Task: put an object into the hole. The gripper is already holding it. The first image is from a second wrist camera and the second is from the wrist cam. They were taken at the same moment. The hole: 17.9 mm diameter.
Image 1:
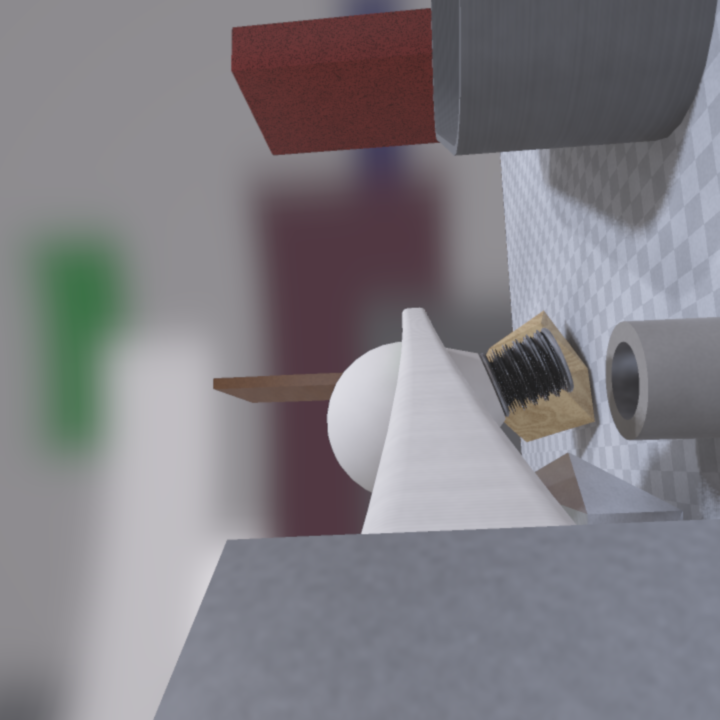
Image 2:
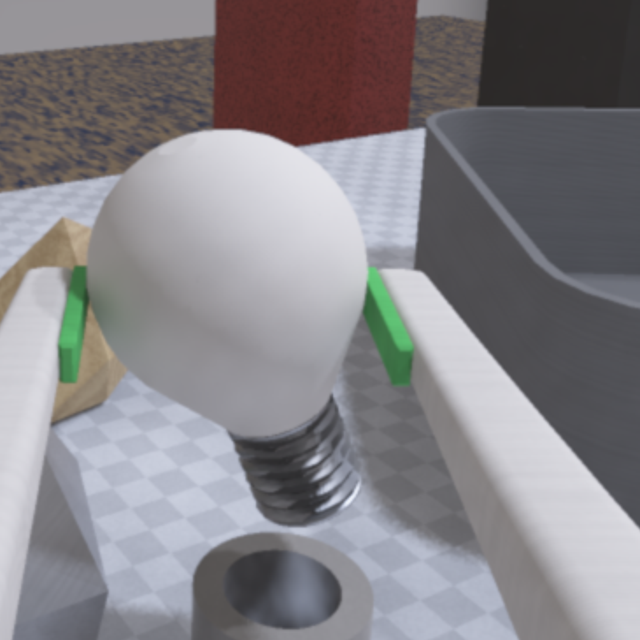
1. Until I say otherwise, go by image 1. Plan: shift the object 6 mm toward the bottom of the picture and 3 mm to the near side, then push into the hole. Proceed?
Not yet. Swing the object's back end 20 degrees toward the top of the picture and 5 degrees to the near side, pivoting on its leading end. Then make that move, and guide it straight in.
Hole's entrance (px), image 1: (624, 380)
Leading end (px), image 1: (559, 358)
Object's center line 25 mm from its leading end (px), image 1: (460, 398)
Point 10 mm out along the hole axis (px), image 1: (579, 382)
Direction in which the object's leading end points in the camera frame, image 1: [0.91, -0.39, -0.16]
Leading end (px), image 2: (310, 491)
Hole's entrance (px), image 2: (281, 587)
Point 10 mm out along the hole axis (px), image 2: (284, 530)
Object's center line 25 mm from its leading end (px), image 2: (257, 354)
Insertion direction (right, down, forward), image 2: [0.01, 0.95, 0.30]
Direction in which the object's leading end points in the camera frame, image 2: [0.36, 0.88, 0.32]
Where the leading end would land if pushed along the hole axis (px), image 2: (306, 566)
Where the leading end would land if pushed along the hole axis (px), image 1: (618, 356)
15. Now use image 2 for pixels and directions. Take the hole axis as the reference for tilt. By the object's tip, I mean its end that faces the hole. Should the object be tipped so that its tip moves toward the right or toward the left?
Its tip should move toward the left.
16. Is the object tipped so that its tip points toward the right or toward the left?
Its tip points toward the right.
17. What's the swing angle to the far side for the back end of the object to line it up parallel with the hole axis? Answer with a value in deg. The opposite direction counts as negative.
6
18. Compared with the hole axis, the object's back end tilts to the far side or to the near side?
Near side
